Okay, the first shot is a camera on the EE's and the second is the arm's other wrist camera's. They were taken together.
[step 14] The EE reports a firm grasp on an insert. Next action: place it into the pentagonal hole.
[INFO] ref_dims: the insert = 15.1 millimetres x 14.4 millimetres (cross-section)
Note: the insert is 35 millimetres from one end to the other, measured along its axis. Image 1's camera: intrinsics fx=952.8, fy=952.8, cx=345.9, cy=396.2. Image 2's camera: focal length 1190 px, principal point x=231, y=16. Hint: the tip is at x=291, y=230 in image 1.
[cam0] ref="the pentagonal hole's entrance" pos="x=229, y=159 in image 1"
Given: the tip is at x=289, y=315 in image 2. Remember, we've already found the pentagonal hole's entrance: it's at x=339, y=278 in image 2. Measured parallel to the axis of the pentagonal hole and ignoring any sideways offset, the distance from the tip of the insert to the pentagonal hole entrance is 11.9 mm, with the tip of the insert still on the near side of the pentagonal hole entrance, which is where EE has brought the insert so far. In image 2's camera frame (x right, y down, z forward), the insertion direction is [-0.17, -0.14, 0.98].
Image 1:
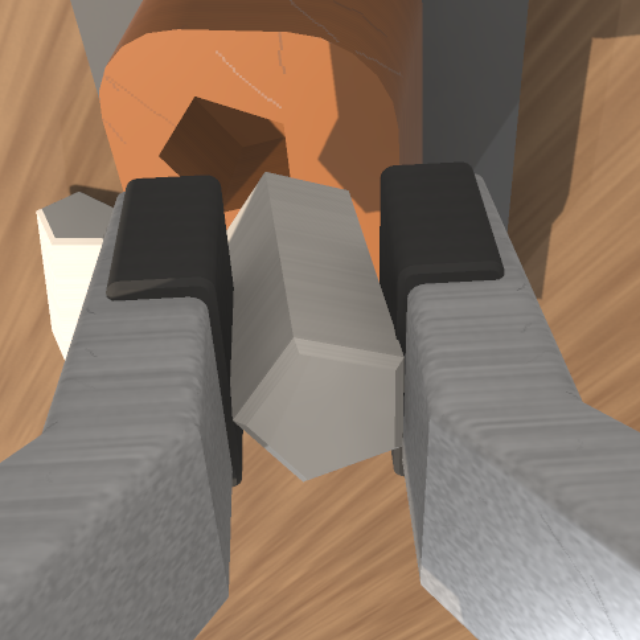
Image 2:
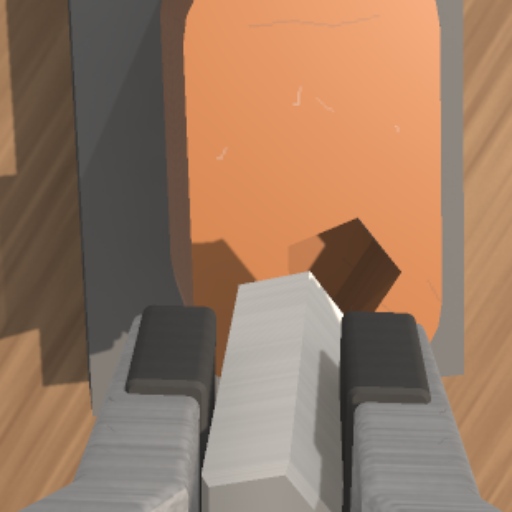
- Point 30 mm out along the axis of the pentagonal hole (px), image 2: x=407, y=371
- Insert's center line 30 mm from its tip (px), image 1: x=322, y=385
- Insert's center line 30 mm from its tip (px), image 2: x=267, y=489
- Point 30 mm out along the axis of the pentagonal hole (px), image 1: x=162, y=339
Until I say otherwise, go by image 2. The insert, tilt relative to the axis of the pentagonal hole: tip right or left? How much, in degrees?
Right, 16°
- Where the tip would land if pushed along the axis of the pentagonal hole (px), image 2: x=270, y=281
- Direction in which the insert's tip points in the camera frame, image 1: [-0.14, -0.59, 0.80]
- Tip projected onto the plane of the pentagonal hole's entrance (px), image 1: x=309, y=165
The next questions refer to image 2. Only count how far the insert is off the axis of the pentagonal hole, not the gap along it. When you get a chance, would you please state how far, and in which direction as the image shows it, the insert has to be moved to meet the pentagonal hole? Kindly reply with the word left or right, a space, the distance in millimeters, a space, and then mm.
right 9.8 mm
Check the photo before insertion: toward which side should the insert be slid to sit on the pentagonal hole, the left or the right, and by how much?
The right, 9.8 mm
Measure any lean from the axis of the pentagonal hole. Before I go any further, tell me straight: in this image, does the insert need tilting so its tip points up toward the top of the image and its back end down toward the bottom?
No
